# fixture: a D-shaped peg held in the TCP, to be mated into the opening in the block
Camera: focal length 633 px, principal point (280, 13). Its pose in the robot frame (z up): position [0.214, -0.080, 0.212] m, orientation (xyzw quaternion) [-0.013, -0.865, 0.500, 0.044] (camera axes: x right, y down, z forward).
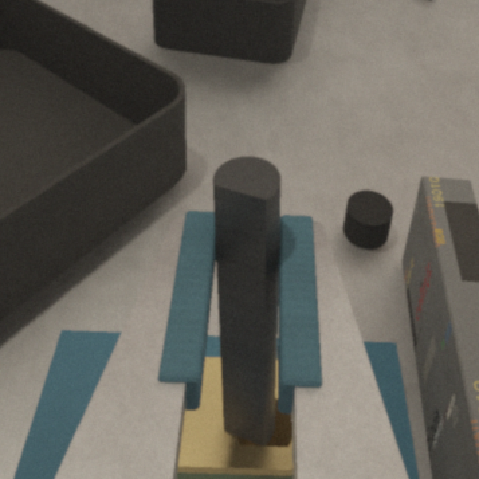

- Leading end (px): (249, 423)
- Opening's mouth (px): (265, 426)
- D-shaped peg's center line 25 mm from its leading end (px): (248, 364)
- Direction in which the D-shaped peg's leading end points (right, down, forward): [-0.02, 0.88, 0.48]
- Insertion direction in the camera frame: [-0.06, 0.87, 0.50]
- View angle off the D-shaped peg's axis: 29°

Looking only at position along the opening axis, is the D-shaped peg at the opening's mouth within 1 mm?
Yes
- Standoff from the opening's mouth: 0.7 mm
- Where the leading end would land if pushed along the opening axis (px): (249, 425)
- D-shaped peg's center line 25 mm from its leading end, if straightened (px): (253, 366)

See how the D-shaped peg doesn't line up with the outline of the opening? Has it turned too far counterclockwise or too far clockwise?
clockwise

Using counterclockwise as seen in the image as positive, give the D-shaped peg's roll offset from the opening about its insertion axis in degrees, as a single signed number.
-20

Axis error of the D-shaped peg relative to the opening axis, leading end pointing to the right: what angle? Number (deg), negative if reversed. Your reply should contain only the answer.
+3

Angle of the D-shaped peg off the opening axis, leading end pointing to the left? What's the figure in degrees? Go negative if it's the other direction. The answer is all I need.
-3

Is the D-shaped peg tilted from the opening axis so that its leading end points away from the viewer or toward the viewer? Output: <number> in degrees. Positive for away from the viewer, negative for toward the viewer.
-1

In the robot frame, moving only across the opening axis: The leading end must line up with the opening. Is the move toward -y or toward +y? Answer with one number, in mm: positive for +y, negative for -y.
+0.4

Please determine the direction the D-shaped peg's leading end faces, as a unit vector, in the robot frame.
[-0.04, 0.03, -1.00]

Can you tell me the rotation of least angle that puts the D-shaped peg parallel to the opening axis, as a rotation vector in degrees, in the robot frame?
[-2, -2, 0]

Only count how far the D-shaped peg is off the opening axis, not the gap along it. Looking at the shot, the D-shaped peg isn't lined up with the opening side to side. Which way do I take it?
Right

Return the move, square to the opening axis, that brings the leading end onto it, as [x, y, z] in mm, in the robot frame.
[-4.1, 0.4, 0.0]
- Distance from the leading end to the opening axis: 4.1 mm
